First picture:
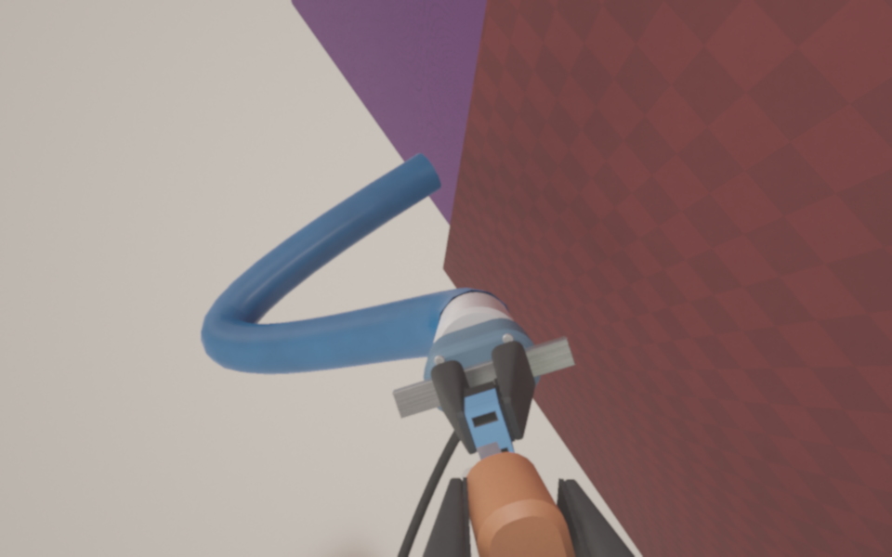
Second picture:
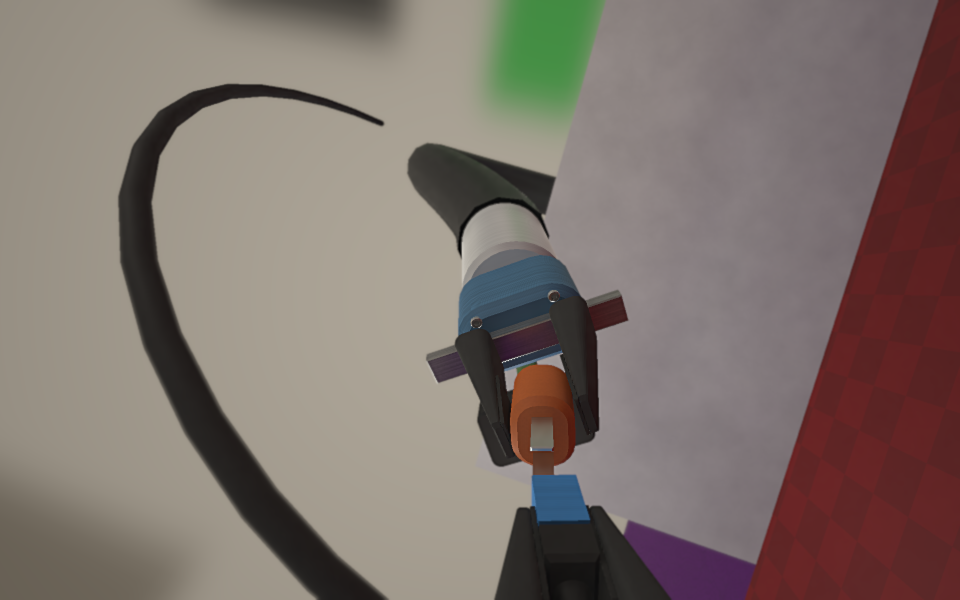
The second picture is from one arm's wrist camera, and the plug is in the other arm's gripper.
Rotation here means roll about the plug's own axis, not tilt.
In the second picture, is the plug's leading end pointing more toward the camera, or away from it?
toward
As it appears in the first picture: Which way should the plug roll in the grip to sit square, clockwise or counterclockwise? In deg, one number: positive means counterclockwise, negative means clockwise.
-16
